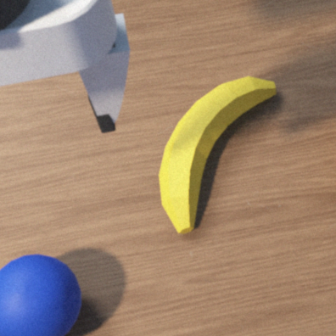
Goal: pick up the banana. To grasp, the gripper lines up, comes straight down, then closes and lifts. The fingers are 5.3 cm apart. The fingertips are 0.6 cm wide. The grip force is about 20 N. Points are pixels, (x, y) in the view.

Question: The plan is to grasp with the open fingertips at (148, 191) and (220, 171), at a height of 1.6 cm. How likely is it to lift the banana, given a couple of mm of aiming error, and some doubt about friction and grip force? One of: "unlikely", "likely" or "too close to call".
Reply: too close to call
